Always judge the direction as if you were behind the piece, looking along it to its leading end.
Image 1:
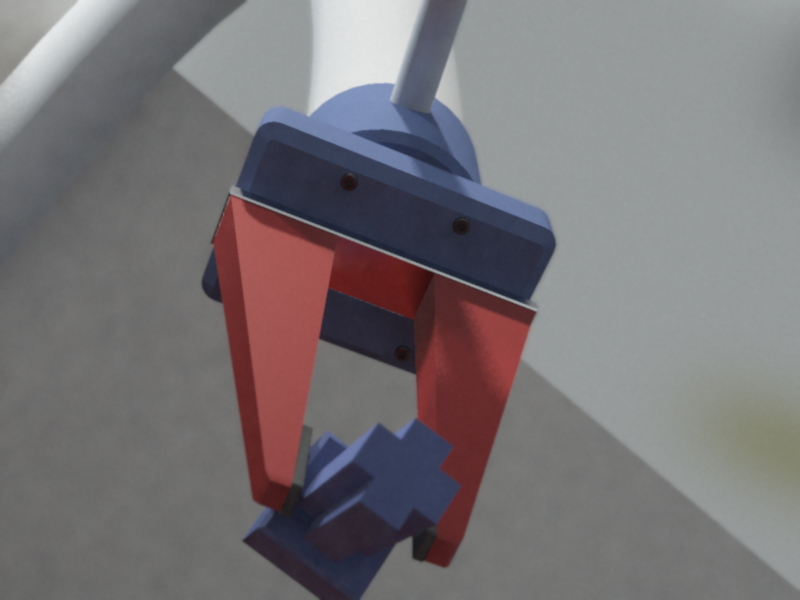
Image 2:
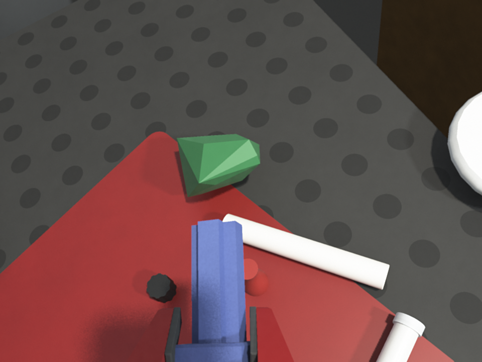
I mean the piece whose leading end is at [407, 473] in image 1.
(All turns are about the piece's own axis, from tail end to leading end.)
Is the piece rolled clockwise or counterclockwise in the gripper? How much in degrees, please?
counterclockwise, 17.8°

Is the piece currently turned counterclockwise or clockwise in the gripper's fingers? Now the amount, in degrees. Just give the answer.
counterclockwise, 17.8°
